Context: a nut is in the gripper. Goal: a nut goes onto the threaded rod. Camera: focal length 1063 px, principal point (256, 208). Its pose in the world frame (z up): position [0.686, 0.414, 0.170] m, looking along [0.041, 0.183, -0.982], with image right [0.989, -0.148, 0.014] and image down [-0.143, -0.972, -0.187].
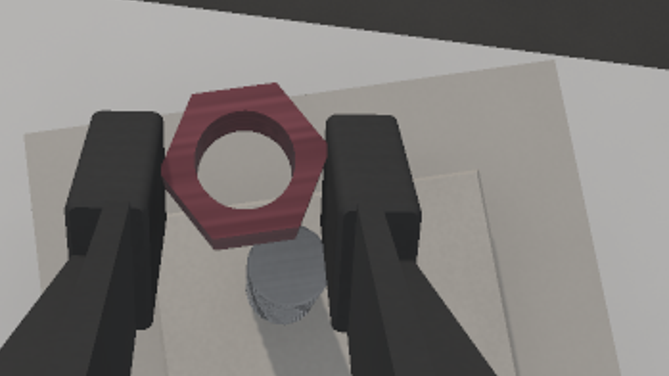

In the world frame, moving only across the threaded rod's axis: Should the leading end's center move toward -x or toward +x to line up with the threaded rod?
+x
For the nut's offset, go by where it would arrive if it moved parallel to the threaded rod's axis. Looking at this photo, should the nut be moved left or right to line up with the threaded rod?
It should be moved right.
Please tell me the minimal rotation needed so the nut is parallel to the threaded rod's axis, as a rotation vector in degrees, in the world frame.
[0, 0, 0]
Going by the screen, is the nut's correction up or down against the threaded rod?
The correction is down on the screen.
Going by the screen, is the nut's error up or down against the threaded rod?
The error is up on the screen.
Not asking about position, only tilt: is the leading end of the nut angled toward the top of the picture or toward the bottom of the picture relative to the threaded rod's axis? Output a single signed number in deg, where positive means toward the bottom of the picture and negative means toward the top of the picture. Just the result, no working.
0
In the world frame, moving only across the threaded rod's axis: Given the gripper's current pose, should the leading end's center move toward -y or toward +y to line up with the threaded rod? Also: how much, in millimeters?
10.3 mm -y
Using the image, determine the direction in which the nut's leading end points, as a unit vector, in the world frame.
[0.00, 0.00, -1.00]
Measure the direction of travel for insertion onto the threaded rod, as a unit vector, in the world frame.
[0.00, 0.00, -1.00]
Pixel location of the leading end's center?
(244, 176)
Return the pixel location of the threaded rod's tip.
(289, 264)
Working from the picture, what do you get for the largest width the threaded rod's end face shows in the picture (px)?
83
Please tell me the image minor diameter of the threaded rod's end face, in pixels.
81
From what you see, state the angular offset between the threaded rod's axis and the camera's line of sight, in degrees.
8
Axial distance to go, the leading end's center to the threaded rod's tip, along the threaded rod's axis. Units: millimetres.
Unclear from nearly end-on: roughly 0 to 6 mm. A look from the side would help.
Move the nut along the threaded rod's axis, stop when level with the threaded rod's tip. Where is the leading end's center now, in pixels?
(244, 183)
